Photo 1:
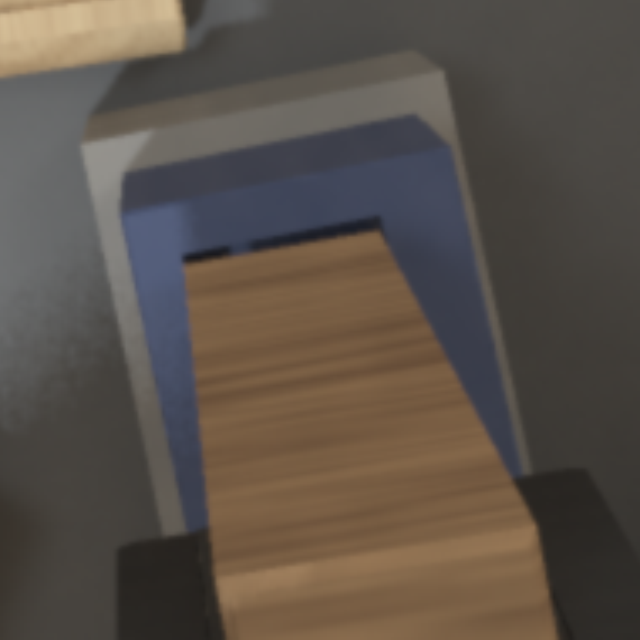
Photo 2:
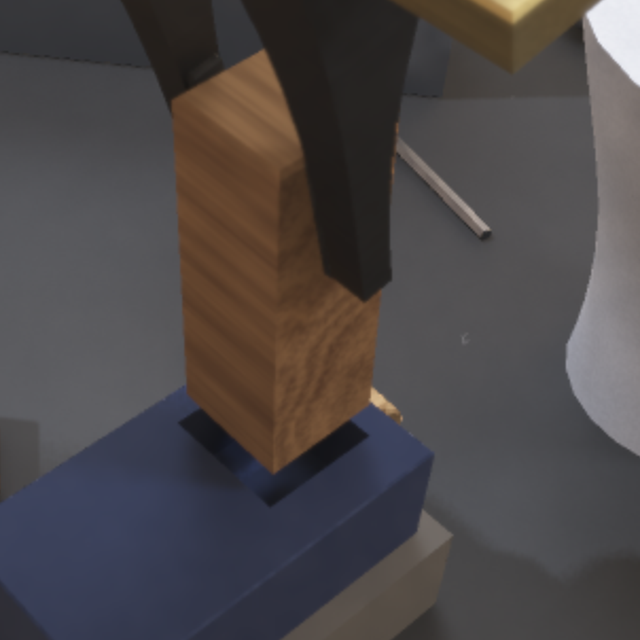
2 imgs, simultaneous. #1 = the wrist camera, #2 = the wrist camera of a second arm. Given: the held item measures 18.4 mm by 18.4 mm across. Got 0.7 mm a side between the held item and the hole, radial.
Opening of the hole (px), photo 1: [302, 335]
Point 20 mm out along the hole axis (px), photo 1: [326, 410]
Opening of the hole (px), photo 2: [273, 429]
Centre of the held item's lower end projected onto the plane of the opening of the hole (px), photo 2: [275, 423]
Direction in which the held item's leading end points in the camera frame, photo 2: [0.03, 0.68, 0.73]
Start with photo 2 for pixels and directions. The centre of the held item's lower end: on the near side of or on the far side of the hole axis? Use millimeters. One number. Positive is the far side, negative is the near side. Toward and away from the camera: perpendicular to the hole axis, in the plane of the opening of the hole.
1.2
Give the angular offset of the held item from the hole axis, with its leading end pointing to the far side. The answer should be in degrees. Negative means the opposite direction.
3
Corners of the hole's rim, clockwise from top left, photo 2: [177, 422], [276, 358], [369, 435], [270, 507]
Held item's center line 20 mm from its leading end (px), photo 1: [325, 435]
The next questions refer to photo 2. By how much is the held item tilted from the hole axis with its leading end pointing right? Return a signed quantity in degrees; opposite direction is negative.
3
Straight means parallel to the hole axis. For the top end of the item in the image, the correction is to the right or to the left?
right
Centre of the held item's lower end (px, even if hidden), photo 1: [298, 341]
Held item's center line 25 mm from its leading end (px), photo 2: [280, 283]
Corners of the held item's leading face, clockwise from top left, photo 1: [192, 268], [371, 237], [404, 413], [226, 443]
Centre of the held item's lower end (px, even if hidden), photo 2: [277, 402]
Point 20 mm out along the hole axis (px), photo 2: [282, 334]
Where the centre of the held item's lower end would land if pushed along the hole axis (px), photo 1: [293, 326]
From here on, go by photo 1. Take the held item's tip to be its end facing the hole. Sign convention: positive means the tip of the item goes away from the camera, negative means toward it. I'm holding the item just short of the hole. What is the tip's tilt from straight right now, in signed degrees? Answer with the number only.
-4
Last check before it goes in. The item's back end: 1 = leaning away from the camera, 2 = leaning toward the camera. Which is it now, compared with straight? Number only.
1
